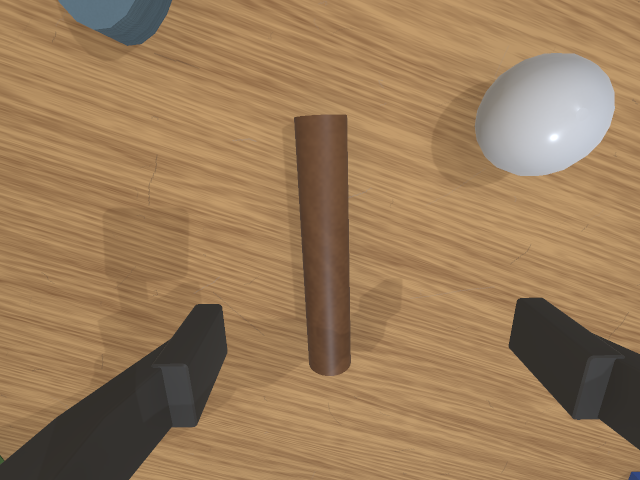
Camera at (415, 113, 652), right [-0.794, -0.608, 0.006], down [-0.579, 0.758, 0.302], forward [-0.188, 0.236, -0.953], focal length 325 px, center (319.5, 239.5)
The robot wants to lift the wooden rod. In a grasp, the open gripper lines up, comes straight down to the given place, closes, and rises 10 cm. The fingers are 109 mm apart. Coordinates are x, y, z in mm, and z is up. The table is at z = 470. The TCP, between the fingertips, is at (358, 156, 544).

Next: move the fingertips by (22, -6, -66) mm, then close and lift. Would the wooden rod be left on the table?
No

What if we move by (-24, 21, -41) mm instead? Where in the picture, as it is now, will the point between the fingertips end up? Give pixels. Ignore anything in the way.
(367, 335)

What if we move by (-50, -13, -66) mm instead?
(429, 294)

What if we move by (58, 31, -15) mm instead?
(207, 285)

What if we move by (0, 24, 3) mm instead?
(330, 372)
